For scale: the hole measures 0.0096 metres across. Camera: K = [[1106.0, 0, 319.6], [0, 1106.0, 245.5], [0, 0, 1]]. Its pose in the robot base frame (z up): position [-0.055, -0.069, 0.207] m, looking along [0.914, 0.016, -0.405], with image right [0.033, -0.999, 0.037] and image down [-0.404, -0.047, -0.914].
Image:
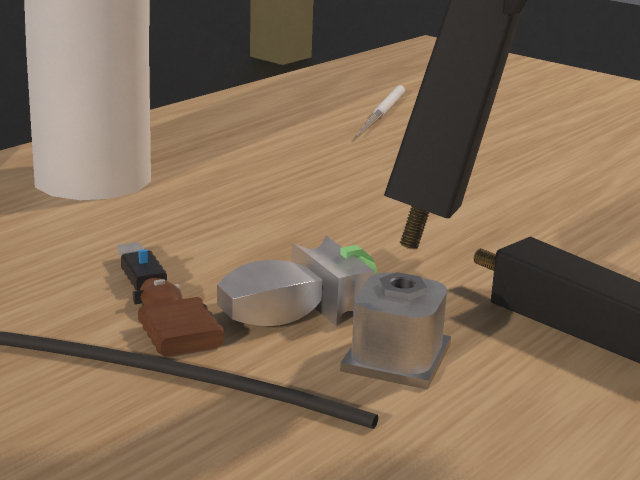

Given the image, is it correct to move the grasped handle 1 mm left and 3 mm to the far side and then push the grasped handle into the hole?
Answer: Not yet. Tilt the grasped handle's back end 13 degrees left and 6 degrees to the near side, pivoting on its tip. Then make that move, and slide it straight in.

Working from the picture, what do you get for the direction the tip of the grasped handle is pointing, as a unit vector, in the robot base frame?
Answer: [-0.08, 0.23, -0.97]

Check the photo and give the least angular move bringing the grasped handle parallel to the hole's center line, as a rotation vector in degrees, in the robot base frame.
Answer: [-13, -5, 0]

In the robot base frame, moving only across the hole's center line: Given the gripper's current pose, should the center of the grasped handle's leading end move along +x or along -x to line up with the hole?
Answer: +x

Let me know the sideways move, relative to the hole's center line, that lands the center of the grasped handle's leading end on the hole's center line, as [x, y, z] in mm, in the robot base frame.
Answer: [2.6, 1.0, 0.0]

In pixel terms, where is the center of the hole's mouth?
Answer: x=402, y=282

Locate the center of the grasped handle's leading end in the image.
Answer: x=408, y=245

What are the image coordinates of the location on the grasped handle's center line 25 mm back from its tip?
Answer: x=427, y=187

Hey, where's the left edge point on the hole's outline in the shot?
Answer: x=391, y=281

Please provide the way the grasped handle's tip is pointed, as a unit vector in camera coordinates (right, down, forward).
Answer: [-0.27, 0.91, 0.32]

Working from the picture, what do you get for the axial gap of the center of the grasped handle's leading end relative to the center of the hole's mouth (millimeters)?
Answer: 18

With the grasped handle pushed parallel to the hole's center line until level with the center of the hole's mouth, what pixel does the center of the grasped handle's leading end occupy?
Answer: x=405, y=285

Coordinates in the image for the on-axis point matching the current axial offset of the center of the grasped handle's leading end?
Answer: x=405, y=243

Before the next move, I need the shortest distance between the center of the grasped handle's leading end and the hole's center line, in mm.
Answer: 3

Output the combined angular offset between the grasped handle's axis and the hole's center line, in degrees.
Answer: 14
